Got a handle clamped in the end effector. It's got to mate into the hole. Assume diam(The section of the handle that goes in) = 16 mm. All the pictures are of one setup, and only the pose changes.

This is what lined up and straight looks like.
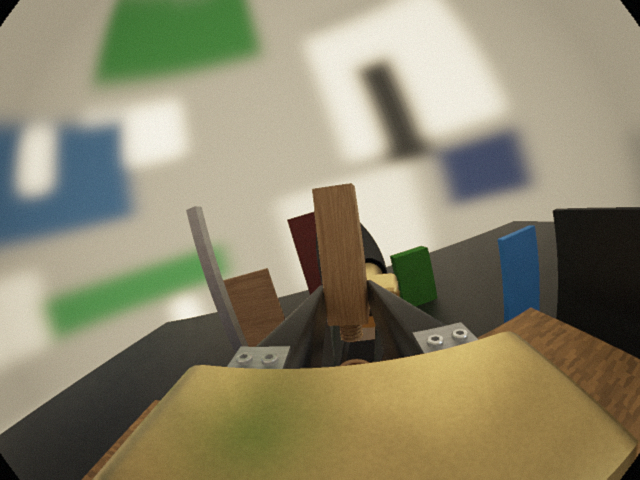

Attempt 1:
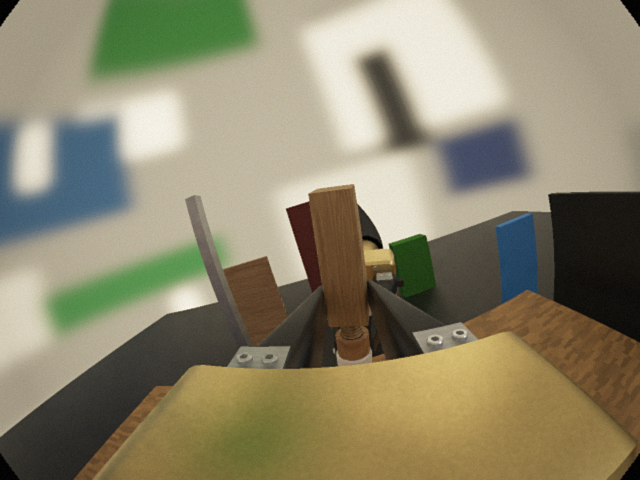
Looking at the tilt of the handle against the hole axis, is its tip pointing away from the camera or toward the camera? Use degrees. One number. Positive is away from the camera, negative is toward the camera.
+8
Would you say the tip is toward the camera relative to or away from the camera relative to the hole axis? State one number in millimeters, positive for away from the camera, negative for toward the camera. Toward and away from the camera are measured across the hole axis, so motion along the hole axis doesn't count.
-9.2
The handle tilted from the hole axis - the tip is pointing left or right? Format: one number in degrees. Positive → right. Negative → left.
+1
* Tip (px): (352, 332)
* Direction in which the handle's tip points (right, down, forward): [0.16, 0.94, 0.30]

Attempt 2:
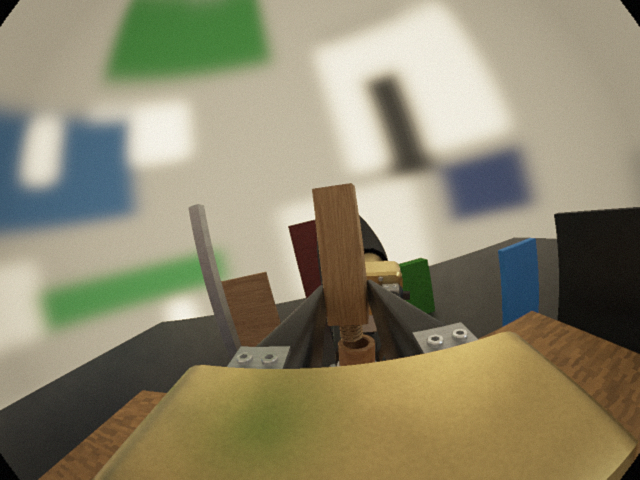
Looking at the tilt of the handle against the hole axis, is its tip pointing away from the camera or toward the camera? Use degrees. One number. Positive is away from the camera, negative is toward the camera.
+3
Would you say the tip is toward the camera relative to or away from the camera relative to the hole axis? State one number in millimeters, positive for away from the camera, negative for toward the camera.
+2.3
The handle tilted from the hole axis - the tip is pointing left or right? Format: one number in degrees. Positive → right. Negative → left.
+3
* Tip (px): (351, 336)
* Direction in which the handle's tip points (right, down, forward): [0.13, 0.98, 0.12]

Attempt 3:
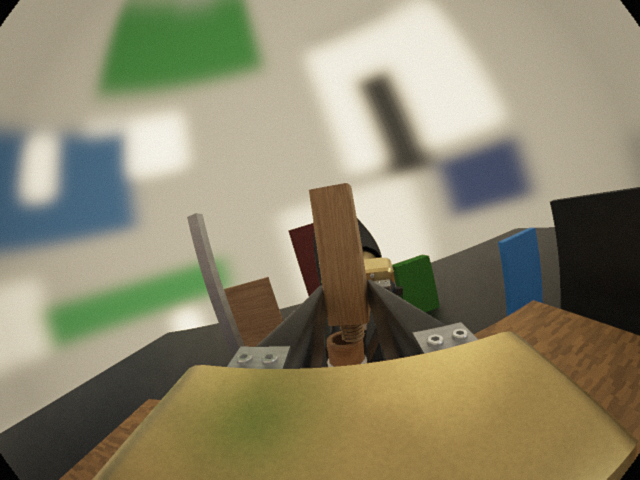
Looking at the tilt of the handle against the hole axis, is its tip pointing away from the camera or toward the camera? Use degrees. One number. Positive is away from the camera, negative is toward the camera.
+1
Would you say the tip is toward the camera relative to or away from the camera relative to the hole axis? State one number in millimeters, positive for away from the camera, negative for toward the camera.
-0.3
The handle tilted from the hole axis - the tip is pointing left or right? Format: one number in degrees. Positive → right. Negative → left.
+1
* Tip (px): (353, 337)
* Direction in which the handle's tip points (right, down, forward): [0.16, 0.98, 0.09]

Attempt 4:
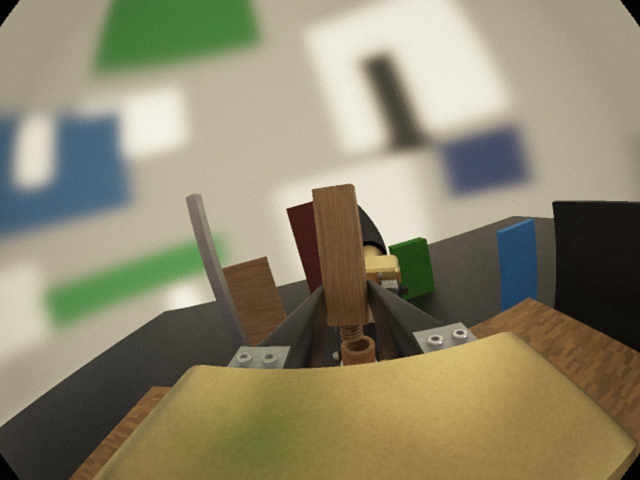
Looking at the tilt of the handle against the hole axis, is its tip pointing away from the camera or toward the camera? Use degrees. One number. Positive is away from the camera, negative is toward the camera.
-2
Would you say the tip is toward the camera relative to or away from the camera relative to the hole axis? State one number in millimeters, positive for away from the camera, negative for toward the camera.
-6.6
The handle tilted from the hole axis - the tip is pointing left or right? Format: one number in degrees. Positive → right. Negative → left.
+1
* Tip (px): (351, 336)
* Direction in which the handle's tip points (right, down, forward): [0.13, 0.98, 0.13]

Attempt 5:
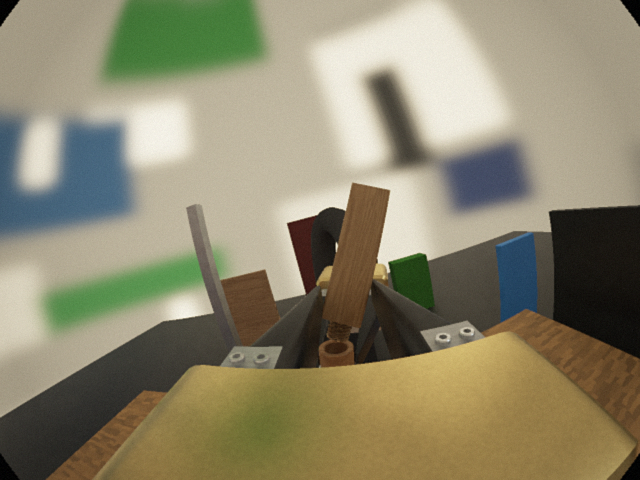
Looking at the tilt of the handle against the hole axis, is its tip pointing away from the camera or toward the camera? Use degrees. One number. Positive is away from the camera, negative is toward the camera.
-1
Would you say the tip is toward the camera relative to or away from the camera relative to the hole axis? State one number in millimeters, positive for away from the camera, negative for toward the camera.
-5.2
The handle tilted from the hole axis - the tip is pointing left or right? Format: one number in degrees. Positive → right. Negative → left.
-17
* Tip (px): (337, 337)
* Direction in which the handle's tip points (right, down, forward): [-0.20, 0.98, 0.09]
